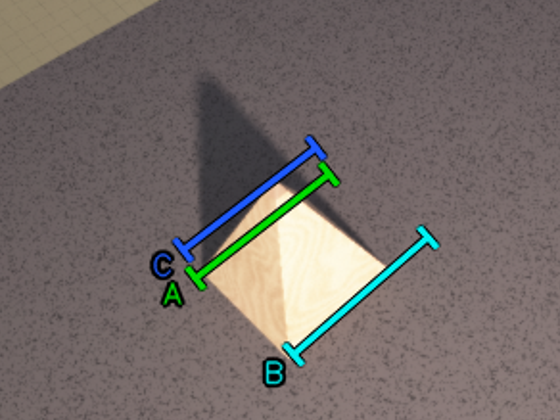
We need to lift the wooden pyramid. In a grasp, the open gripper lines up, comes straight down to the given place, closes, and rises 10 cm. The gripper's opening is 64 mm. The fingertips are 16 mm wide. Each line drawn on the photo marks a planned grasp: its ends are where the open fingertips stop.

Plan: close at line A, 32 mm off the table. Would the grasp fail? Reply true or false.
false
